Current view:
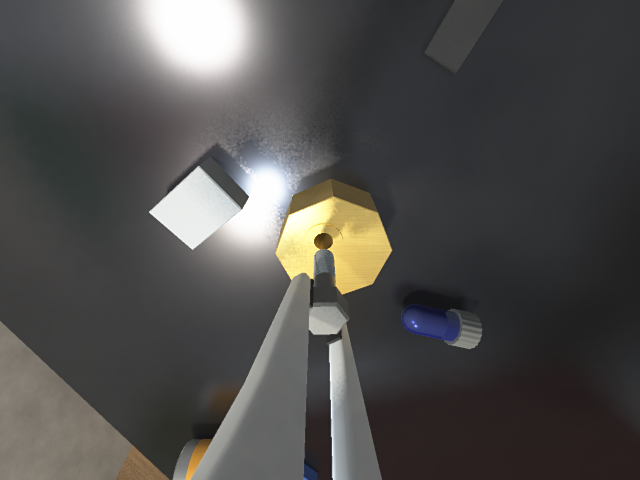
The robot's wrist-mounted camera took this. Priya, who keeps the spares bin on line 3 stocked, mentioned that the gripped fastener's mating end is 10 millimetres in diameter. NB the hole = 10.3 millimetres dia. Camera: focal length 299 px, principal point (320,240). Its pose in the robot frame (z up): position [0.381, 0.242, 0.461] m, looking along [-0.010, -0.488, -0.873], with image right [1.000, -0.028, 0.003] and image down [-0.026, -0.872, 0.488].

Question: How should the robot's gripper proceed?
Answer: It's lined up and straight, so push it straight in.
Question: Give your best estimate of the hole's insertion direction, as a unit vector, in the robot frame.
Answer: [0.00, 0.00, -1.00]
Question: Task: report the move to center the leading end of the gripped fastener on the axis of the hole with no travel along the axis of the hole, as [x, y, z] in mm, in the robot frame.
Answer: [0.0, -0.1, 0.0]
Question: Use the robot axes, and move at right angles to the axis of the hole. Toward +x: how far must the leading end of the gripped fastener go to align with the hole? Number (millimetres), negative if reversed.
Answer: 0.0
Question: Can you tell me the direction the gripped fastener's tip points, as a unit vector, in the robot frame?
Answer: [0.00, 0.00, -1.00]
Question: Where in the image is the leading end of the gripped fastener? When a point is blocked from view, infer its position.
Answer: (323,257)
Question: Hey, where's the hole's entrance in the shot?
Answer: (323,241)
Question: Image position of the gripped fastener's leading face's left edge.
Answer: (314,257)
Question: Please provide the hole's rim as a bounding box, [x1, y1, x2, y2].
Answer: [313, 232, 333, 249]
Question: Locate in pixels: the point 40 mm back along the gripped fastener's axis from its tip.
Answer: (325,315)
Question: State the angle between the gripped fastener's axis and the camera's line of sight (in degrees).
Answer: 33°
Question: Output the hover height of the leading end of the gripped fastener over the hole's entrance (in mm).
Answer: 15.6 mm
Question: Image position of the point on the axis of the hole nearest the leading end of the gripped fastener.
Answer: (323,257)
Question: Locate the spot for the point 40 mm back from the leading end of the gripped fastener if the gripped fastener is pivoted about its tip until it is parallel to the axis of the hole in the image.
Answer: (325,315)
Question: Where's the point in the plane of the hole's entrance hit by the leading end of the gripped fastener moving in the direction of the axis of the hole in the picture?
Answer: (323,241)
